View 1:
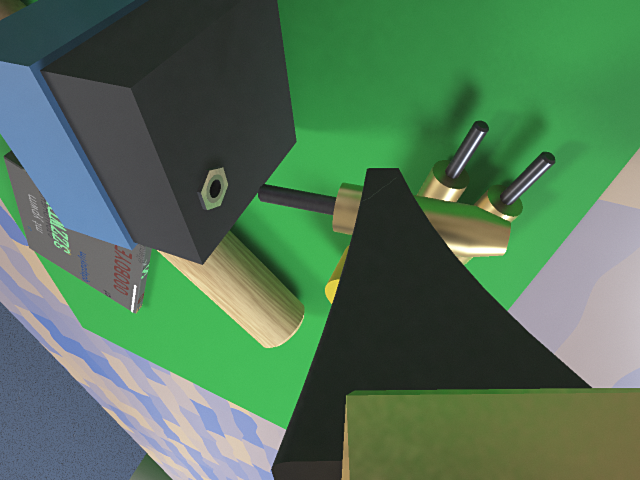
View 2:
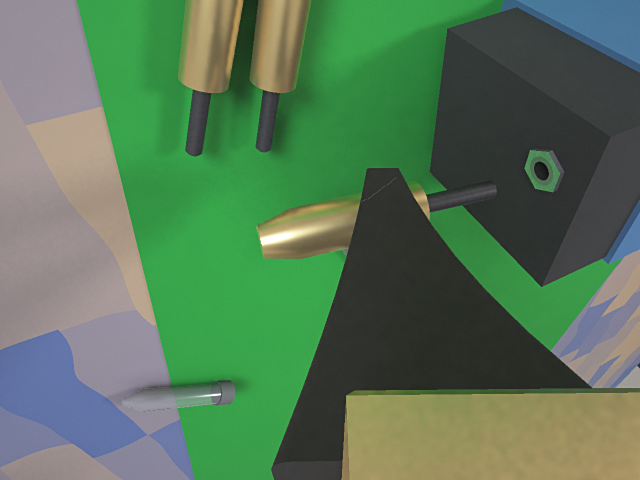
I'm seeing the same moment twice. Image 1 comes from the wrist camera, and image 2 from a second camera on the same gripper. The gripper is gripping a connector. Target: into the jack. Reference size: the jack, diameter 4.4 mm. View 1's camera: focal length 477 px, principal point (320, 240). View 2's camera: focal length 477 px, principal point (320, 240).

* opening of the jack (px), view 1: (215, 188)
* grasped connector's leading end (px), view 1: (260, 192)
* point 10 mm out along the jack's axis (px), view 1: (252, 198)
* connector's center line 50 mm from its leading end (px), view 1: (493, 236)
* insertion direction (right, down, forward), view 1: [-0.91, -0.26, 0.33]
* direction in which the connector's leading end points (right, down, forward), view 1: [-0.96, -0.20, 0.20]
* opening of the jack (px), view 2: (541, 171)
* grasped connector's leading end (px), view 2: (493, 188)
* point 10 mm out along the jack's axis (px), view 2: (504, 186)
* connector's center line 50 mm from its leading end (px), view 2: (271, 239)
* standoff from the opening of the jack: 0.011 m
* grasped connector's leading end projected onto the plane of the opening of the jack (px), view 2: (535, 171)
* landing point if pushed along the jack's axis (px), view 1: (216, 181)
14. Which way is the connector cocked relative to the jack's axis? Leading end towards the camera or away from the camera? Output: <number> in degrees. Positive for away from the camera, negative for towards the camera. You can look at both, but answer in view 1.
-8
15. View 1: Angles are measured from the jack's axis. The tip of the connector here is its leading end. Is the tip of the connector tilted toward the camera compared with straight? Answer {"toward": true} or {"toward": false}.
{"toward": true}
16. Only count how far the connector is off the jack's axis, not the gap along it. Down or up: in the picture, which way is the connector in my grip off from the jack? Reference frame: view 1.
up
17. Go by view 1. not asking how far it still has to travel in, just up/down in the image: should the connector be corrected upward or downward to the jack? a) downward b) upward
a
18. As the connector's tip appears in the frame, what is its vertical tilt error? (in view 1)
Tip tilted down
